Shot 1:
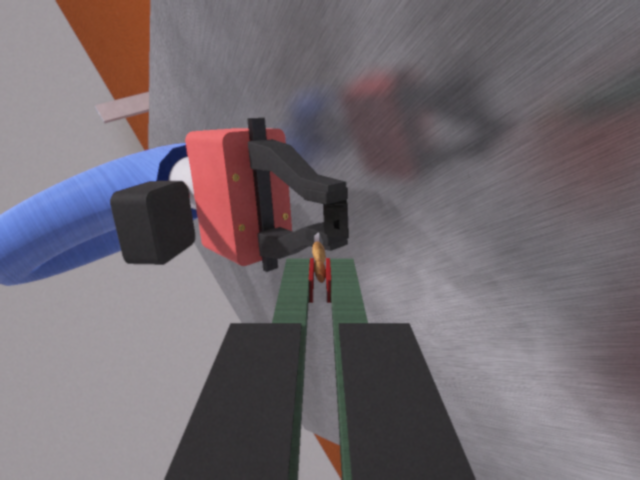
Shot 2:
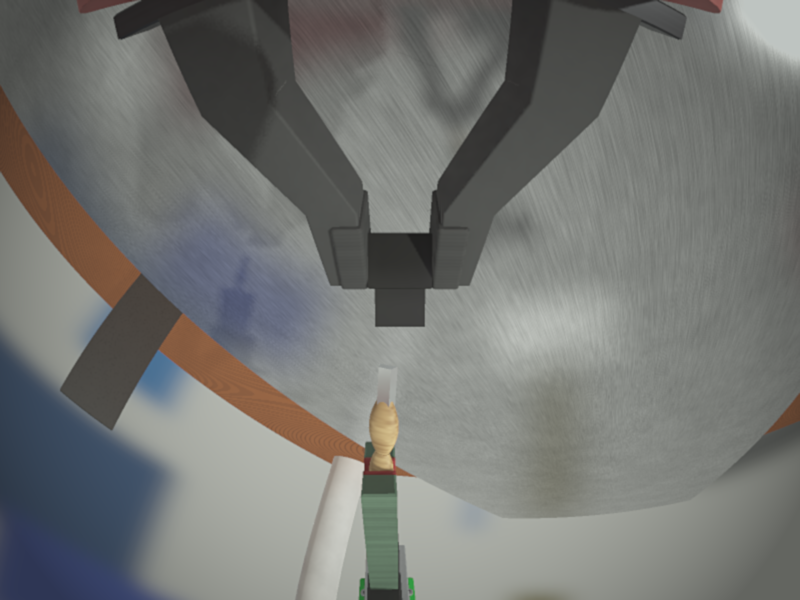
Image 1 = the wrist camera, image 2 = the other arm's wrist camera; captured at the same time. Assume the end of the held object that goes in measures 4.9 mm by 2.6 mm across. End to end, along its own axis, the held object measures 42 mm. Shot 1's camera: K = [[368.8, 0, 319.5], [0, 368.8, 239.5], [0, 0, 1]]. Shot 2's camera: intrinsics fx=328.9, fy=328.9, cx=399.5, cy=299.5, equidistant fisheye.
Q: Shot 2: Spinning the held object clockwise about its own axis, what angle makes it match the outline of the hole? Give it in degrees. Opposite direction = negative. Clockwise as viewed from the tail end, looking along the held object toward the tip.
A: +21

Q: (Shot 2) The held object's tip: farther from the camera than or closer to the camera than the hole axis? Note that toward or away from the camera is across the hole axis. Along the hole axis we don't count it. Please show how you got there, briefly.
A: Shot 2: tip at (386, 366), hole at (399, 322)
Shot 1: tip at (318, 237), hole at (336, 224)
Let g be the gap along the axis, d the offset away from shot 2's camera, and s the offset to the right in shot 2
s ≈ -3.5 mm
In shot 2 it looks 11.2 mm out along the axis: 0.97 g - 0.23 d = 11.2
In shot 1 it looks -9.8 mm across the axis (right is positive): 0.99 d + 0.13 s = -9.8
Solving: g = 9.3 mm, d = -9.4 mm
Answer: Closer

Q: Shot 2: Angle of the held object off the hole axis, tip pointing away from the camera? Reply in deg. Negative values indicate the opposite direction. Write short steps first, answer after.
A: Tip at (386, 366)
30 mm back along its center line: (381, 460)
If it were straight, that would be at (388, 461)
The difference has a component of 1.3 px farther from the camera
At about 2.03 px/mm, that's 1.3 / 2.03 = 0.6 mm
Its tail end leans asin(0.6 / 30) = 1° that way, so its tip points closer to the camera
Answer: -1

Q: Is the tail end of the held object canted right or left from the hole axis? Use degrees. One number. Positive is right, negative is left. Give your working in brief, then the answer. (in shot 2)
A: Tip at (386, 366)
30 mm back along its center line: (381, 460)
If it were straight, that would be at (388, 461)
The difference has a component of 6.5 px left
At about 3.47 px/mm, that's 6.5 / 3.47 = 1.9 mm
Its tail end leans asin(1.9 / 30) = 4° that way, so its tip points right
Answer: -4
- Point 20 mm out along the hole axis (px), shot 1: (338, 237)
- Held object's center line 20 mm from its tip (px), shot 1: (319, 254)
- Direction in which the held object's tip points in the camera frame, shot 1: [-0.02, -0.38, 0.92]
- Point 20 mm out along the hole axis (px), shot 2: (399, 389)
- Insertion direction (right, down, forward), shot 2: [0.00, -0.99, -0.16]
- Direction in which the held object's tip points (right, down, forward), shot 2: [0.06, -0.98, -0.18]
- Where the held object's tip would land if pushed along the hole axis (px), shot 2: (386, 331)
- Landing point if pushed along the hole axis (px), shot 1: (318, 231)
